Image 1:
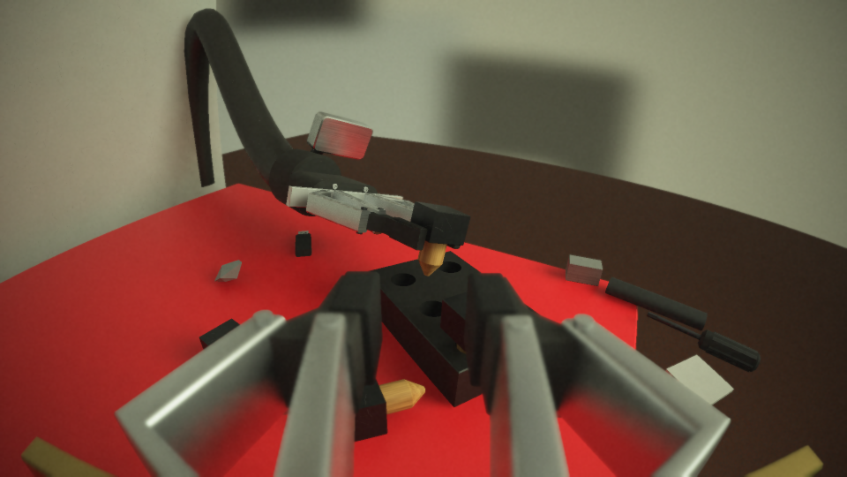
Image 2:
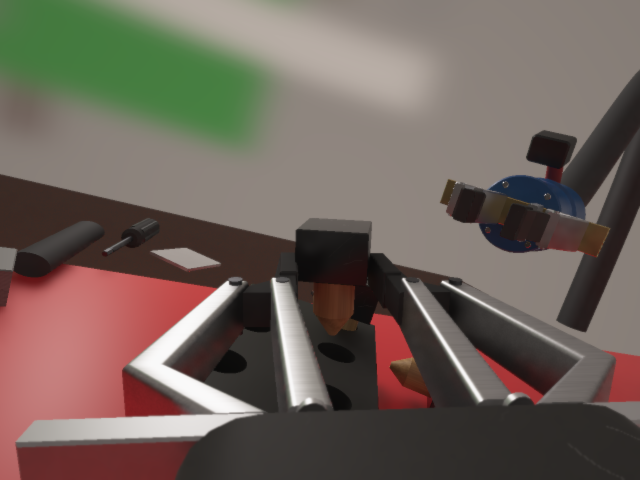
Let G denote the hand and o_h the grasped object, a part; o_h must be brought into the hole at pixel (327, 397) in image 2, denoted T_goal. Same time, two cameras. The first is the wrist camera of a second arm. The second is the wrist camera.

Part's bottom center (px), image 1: [426, 275]
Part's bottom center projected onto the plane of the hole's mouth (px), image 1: [425, 293]
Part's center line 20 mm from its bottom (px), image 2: [334, 290]
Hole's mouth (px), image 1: [403, 279]
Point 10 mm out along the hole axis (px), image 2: [335, 374]
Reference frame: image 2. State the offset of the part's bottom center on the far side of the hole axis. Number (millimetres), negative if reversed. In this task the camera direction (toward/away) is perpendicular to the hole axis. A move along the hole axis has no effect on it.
24.3
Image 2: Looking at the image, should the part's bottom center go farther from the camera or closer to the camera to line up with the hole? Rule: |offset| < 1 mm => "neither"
Closer
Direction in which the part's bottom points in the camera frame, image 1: [-0.22, 0.95, 0.22]
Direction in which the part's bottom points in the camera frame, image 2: [-0.03, 0.98, 0.21]
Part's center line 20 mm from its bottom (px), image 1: [433, 248]
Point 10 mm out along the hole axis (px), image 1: [403, 268]
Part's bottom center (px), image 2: [332, 333]
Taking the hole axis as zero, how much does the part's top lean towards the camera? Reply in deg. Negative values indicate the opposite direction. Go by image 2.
6
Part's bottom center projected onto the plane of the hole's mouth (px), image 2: [321, 365]
